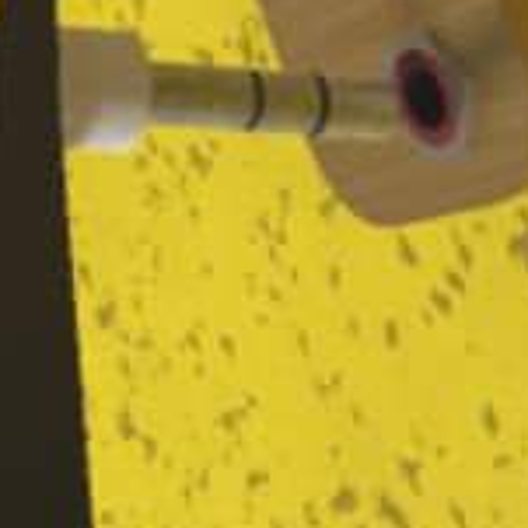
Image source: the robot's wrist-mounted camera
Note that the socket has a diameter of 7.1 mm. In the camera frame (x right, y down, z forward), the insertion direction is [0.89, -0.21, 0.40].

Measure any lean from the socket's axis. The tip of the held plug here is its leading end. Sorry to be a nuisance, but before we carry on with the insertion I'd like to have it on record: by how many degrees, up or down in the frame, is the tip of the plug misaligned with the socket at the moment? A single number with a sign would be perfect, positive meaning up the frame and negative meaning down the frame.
-18°
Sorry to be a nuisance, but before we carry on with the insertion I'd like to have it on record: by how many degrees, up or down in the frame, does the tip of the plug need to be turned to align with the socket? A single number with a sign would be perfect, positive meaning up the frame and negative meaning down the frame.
+18°
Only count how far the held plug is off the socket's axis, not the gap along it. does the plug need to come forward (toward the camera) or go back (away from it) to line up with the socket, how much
forward, 1.8 mm
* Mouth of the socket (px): (424, 98)
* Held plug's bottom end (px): (389, 109)
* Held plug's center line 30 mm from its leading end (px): (125, 90)
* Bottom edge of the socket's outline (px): (436, 131)
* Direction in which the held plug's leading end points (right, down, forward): [0.93, 0.11, 0.36]
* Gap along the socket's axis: 3.4 mm
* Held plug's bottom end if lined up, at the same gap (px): (398, 106)
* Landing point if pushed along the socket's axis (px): (415, 101)
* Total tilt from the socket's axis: 19°
